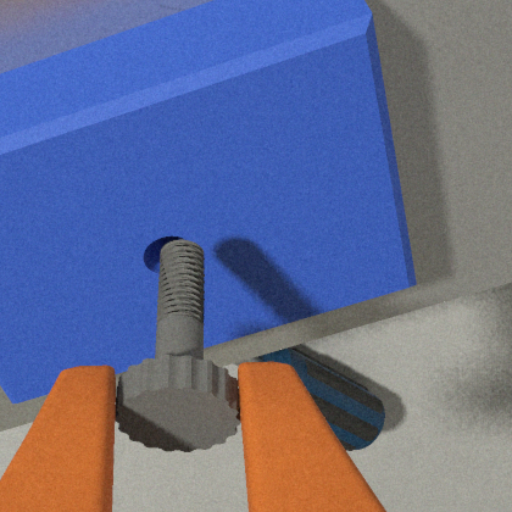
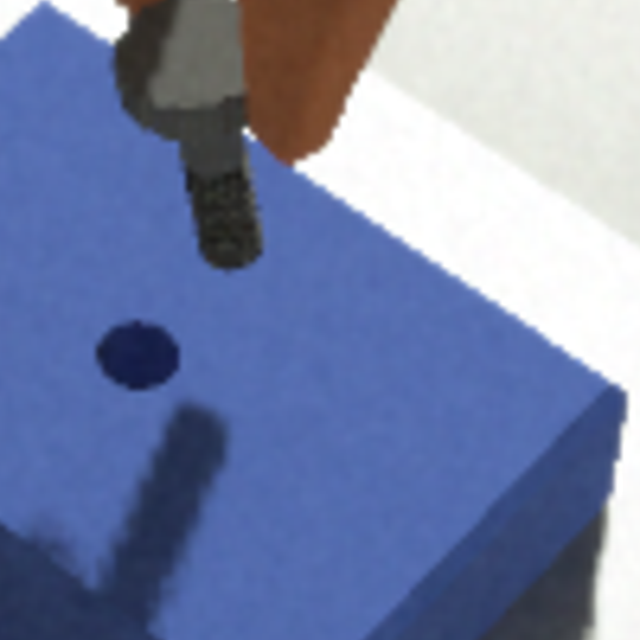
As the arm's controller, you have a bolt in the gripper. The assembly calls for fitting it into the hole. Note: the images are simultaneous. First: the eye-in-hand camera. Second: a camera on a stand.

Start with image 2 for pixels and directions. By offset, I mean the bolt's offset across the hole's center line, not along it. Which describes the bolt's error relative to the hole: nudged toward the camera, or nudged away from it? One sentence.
It's nudged away from the camera.

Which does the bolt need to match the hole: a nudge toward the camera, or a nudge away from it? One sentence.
It needs a nudge toward the camera.

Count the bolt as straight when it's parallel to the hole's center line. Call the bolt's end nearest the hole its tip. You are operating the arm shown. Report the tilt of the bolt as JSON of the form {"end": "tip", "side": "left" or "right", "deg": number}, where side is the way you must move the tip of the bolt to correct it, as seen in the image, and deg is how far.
{"end": "tip", "side": "left", "deg": 11}

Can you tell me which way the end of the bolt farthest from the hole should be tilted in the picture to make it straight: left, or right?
Right

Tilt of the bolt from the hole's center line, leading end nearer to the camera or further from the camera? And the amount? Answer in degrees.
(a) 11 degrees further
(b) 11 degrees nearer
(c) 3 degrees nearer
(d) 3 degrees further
c
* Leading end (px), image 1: (182, 253)
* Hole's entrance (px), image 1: (168, 255)
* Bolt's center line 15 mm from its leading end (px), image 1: (178, 367)
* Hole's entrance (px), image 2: (138, 355)
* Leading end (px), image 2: (232, 247)
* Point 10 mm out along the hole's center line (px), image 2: (144, 271)
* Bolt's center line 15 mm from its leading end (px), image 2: (204, 107)
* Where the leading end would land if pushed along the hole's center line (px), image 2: (226, 315)
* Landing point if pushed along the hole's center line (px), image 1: (172, 206)

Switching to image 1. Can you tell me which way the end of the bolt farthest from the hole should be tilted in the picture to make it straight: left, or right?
Right

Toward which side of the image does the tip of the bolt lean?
Right

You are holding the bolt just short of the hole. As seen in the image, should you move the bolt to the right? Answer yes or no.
No

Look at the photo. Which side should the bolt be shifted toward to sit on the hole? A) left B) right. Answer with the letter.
A
